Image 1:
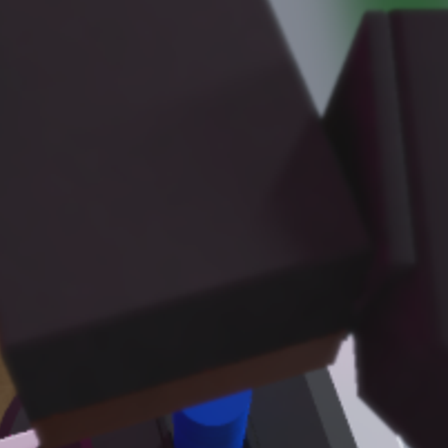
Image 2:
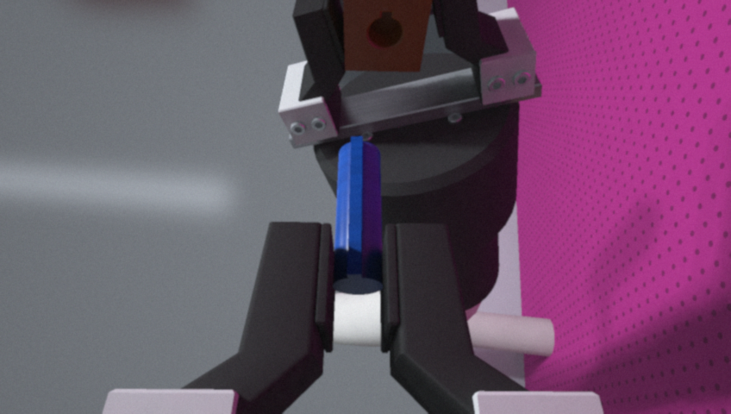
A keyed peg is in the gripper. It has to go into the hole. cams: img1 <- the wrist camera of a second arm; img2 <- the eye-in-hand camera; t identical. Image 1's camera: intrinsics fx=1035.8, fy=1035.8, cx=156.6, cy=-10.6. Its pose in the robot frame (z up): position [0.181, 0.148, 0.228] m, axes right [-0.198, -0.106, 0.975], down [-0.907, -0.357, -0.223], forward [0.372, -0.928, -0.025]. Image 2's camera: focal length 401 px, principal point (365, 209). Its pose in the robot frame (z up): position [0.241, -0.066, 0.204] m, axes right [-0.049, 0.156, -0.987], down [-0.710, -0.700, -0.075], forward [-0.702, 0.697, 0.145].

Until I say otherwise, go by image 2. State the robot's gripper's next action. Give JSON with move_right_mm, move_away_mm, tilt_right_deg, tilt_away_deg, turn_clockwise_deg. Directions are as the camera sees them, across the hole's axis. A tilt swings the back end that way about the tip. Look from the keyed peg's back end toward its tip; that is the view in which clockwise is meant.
{"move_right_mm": 7.1, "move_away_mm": 0.2, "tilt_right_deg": 0, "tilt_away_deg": 0, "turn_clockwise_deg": 7}
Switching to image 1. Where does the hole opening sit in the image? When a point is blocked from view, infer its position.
(146, 250)
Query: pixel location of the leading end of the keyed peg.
(212, 383)
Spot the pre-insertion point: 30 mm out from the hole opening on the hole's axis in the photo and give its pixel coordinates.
(153, 358)
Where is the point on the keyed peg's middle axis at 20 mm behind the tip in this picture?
(209, 426)
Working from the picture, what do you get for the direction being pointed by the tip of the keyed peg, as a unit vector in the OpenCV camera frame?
[-0.02, -0.60, -0.80]
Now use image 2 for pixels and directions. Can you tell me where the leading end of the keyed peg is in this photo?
(359, 154)
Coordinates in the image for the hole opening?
(385, 34)
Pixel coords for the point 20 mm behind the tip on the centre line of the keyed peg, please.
(358, 228)
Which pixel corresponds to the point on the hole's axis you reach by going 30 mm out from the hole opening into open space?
(387, 107)
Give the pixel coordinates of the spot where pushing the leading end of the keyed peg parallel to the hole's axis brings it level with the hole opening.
(361, 34)
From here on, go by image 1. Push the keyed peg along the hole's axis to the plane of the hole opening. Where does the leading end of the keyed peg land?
(223, 231)
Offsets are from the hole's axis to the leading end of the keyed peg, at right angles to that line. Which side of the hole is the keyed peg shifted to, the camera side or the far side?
The far side, 1.9 mm.
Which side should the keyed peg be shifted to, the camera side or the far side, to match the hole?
The camera side, 1.9 mm.
